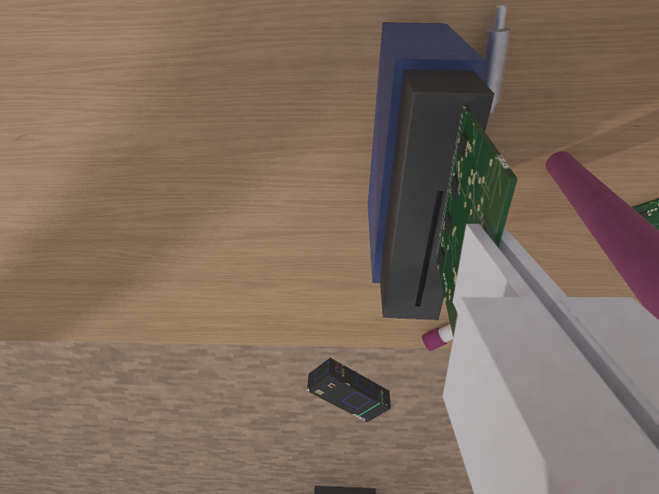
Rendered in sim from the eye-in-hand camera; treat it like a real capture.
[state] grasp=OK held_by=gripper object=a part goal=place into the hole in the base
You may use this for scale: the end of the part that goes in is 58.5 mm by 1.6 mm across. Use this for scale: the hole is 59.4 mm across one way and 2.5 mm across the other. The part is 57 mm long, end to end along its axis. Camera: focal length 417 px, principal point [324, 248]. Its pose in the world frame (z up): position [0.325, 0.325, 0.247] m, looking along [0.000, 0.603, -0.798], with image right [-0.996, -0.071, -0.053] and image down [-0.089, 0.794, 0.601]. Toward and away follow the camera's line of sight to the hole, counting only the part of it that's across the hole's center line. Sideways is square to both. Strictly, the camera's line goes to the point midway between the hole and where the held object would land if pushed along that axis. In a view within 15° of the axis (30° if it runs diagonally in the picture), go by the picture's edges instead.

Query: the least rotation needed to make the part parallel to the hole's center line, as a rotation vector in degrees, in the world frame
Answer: [-3, -3, 0]

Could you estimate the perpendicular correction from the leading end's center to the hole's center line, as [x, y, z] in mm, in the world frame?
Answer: [0.4, 31.8, 0.0]

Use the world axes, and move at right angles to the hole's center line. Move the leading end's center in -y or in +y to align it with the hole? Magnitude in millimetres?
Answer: 31.8 mm +y

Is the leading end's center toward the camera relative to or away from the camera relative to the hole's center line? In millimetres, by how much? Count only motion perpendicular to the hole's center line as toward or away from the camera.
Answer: 28.2 mm toward

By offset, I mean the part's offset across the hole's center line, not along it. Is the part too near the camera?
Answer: Yes

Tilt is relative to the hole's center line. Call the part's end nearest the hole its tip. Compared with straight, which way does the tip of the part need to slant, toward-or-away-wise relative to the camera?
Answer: Toward the camera

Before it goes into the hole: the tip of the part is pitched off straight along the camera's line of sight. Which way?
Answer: Away from the lens

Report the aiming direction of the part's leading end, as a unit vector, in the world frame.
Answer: [-0.05, 0.06, -1.00]

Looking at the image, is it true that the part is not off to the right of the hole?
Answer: No

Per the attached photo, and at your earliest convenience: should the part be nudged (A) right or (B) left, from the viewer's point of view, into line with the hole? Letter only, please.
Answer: B

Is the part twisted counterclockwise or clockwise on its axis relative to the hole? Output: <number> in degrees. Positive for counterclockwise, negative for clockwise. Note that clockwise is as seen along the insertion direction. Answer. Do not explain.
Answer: +0.7

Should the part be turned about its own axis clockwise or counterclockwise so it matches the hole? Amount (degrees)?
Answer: 0.7° clockwise
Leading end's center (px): [449, 189]
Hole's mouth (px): [428, 254]
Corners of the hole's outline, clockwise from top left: [437, 191], [444, 191], [420, 306], [414, 306]
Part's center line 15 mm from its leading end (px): [456, 208]
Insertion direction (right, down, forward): [0.05, -0.60, 0.80]
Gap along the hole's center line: 2.0 mm
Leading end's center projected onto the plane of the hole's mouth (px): [448, 186]
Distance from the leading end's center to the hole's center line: 31.8 mm
